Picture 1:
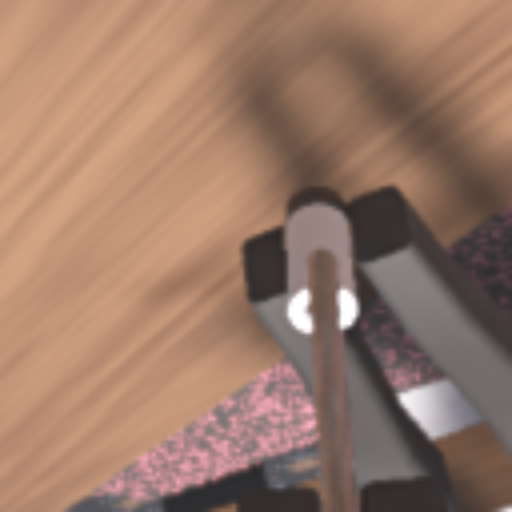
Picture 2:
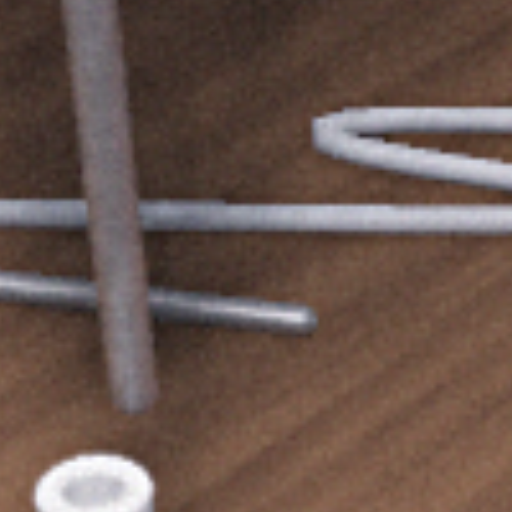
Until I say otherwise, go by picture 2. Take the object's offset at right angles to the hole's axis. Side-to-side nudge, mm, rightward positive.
-4.3 mm

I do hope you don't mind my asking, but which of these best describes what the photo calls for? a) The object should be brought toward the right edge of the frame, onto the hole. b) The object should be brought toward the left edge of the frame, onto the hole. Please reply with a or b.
b

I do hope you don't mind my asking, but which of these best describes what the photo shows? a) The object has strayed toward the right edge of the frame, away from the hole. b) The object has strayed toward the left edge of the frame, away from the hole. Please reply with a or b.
a

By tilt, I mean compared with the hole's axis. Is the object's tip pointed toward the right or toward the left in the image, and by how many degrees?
Toward the right, 2°

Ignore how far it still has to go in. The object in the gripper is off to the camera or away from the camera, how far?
Away from the camera, 10.5 mm.

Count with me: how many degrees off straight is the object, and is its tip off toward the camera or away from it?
4 degrees, away from the camera.

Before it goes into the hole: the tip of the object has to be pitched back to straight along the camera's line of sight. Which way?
Toward the lens

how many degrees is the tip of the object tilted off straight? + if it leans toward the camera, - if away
-4°
